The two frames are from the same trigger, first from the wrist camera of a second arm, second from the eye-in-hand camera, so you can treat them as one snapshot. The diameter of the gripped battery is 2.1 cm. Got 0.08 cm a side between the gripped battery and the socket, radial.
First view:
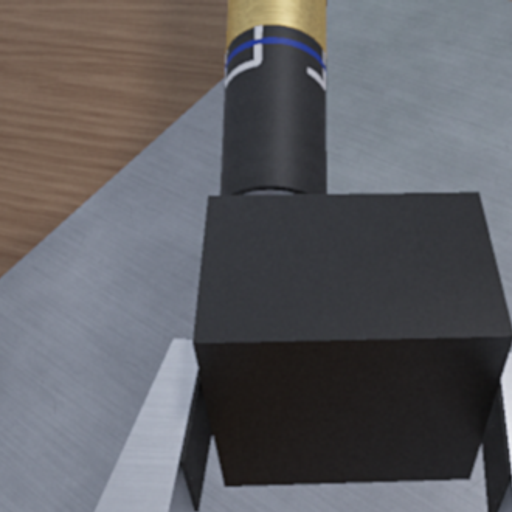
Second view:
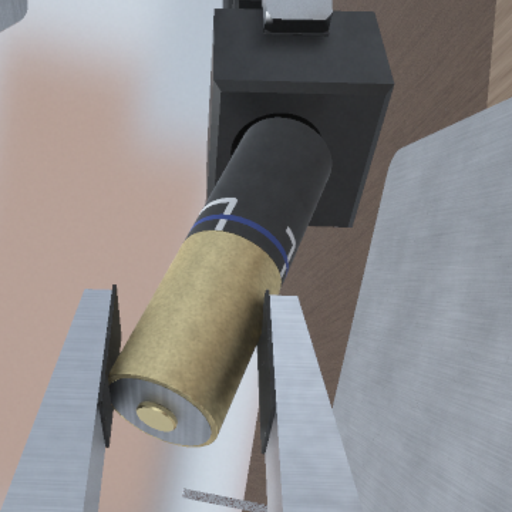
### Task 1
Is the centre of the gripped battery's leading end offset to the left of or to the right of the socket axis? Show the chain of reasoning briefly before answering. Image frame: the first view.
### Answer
Tip at x=273, y=215, socket at x=319, y=259
Gap along the axis ≈ 12.8 mm
Pushed straight in, it lands at x=272, y=261
Its miss has a component of 47.2 px to the left
Scale that way ≈ 5.43 px/mm
Offset = 47.2 / 5.43 = 8.7 mm
Final answer: left

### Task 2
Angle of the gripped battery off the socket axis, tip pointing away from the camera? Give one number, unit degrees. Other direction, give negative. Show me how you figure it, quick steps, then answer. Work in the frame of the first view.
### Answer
Tip at x=273, y=215
50 mm back along its center line: x=277, y=7
If it were straight, that would be at x=276, y=76
The difference has a component of 76.2 px nearer to the camera
At about 4.27 px/mm, that's 76.2 / 4.27 = 17.8 mm
Its tail end leans asin(17.8 / 50) = 21° that way, so its tip points further from the camera
Final answer: 21

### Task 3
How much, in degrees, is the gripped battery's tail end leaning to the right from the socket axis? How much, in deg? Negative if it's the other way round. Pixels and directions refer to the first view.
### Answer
1
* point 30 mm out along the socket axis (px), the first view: x=316, y=159
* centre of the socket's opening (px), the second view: x=276, y=151
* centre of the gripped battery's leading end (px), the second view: x=285, y=157
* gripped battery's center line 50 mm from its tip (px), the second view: x=202, y=324
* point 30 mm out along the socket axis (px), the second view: x=283, y=239
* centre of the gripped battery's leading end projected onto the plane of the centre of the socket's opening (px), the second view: x=282, y=122
